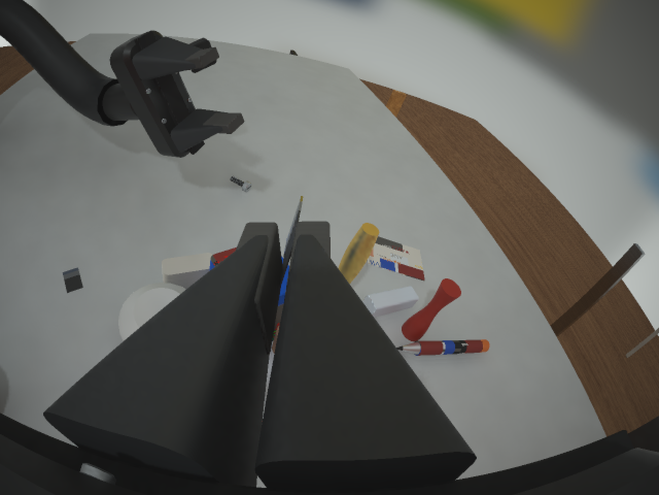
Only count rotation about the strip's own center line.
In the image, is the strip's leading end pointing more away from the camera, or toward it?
away
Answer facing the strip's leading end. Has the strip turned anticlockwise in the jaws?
yes
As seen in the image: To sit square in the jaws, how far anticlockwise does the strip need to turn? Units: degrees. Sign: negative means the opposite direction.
20
